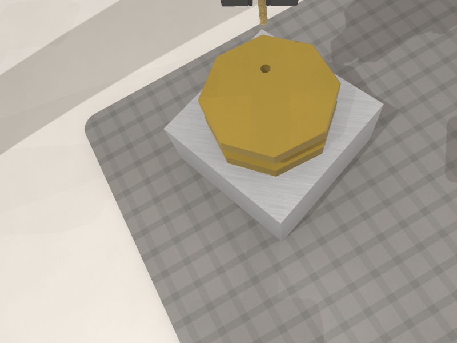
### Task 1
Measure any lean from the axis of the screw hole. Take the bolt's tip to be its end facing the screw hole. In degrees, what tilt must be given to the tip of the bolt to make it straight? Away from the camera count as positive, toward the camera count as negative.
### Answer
-4.2°

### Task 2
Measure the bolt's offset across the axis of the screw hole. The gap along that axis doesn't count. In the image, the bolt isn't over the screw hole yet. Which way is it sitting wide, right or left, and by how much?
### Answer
Right, 1 mm
